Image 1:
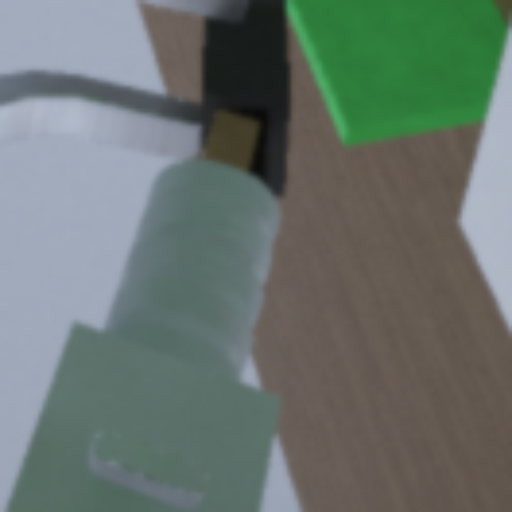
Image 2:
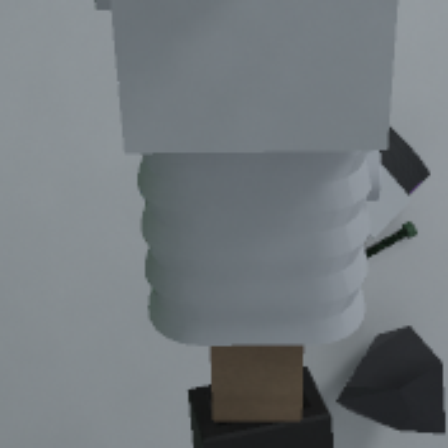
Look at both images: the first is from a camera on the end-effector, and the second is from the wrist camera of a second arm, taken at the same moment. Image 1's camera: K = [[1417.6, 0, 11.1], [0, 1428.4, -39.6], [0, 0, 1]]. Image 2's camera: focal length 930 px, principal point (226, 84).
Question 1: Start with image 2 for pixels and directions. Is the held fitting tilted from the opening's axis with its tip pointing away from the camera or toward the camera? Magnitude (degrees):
away, 10 degrees

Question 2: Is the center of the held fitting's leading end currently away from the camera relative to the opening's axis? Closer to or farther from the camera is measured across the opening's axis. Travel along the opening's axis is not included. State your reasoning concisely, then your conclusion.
Image 2: tip at (257, 405), opening at (257, 400)
Image 1: tip at (227, 147), opening at (244, 146)
Let g be the gap along the axis, d the offset away from image 2's camera, and s the offset to the right in image 2
s ≈ -0.1 mm
In image 2 it looks -0.6 mm out along the axis: 0.79 g + 0.62 d = -0.6
In image 1 it looks -1.9 mm across the axis (right is positive): 0.97 d - 0.24 s = -1.9
Solving: g = 0.8 mm, d = -2.0 mm
Answer: no

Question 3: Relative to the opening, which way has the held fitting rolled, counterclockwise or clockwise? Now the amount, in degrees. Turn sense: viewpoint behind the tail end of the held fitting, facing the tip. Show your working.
Across its tip, its midline runs from (215, 406) to (298, 405)
Matched to the opening, that would run from (216, 413) to (296, 398)
So it's rolled about 14° clockwise
Answer: clockwise, 14 degrees

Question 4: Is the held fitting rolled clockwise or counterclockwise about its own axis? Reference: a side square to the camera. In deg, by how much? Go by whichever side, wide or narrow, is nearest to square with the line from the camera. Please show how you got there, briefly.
Across its tip, its midline runs from (215, 406) to (298, 405)
Square to the camera, that would run from (215, 405) to (298, 405)
So it's rolled about 0°
Answer: 0 degrees

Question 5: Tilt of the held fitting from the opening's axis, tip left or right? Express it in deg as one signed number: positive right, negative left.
-2

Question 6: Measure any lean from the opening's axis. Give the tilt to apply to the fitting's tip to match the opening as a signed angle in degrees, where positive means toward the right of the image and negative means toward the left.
+2°

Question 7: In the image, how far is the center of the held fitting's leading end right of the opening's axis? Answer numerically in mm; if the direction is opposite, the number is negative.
-0.1
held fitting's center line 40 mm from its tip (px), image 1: (154, 411)
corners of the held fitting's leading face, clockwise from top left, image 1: (219, 109), (258, 122), (236, 184), (198, 170)
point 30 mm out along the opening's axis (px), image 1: (246, 338)
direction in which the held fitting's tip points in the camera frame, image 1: [0.30, -0.53, 0.80]
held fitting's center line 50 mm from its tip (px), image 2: (253, 37)
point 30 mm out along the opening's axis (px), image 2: (243, 181)
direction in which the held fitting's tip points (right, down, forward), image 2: [0.02, 0.87, 0.48]
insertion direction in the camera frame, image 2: [0.07, 0.94, 0.33]
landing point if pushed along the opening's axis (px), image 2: (257, 411)
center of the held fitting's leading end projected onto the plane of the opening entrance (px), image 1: (227, 143)

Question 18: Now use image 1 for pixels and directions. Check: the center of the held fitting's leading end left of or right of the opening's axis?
left

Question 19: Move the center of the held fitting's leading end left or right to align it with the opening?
right
